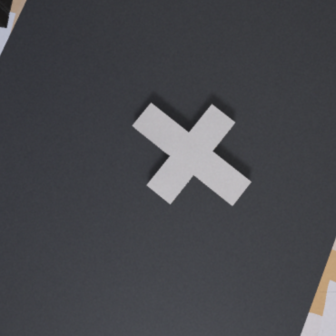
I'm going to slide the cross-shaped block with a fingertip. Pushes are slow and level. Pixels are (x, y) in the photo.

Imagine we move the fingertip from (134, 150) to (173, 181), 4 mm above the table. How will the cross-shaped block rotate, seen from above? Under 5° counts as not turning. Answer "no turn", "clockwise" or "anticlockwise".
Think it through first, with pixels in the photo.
In the photo, it goes mostly right.
The center of mass is at (191, 154).
The push's line passes below the center of mass.
Pushing right, below the center of mass, turns it counterclockwise.
Answer: anticlockwise
